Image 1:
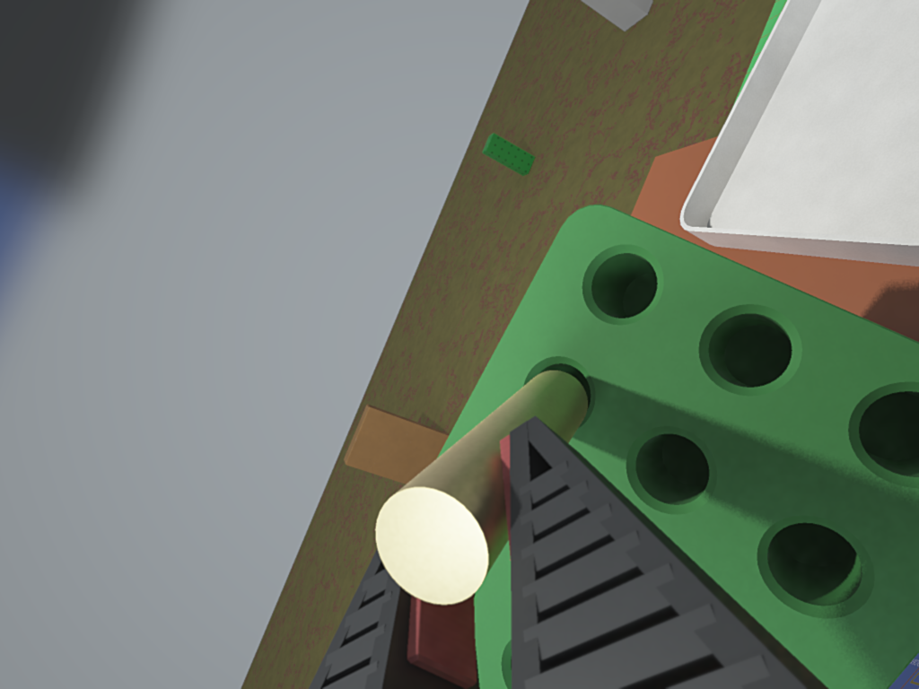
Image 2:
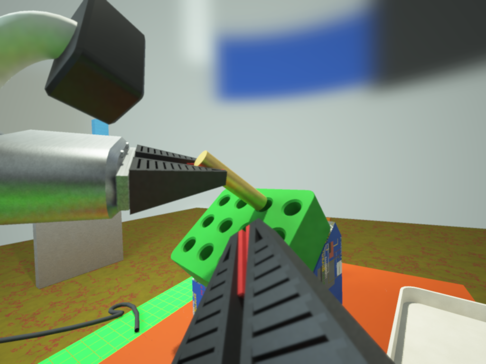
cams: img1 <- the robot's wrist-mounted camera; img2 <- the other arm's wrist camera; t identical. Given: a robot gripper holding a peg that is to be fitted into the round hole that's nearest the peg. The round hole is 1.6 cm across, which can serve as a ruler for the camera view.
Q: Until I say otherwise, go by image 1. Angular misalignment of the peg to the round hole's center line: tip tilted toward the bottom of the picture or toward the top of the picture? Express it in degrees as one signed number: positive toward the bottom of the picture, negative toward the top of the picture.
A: -14
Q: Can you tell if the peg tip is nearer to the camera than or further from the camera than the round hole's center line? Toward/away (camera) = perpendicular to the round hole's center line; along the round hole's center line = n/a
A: Nearer
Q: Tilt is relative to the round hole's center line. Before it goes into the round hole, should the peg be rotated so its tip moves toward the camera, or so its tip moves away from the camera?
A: It should be rotated so its tip moves toward the camera.
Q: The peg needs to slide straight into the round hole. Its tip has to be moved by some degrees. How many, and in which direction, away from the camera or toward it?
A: 8 degrees, toward the camera.
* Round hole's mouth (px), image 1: [557, 394]
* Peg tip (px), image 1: [555, 401]
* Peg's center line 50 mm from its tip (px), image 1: [488, 479]
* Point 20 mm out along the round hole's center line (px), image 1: [523, 396]
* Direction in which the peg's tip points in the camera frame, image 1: [0.38, -0.16, 0.91]
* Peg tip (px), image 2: [260, 203]
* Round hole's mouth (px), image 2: [263, 204]
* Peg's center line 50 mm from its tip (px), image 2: [221, 174]
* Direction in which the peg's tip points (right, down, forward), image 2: [0.69, 0.53, 0.49]
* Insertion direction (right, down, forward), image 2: [0.50, 0.73, 0.46]
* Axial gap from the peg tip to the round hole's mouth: 4 mm
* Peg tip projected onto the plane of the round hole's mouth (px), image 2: [262, 205]
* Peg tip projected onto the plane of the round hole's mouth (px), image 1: [561, 401]
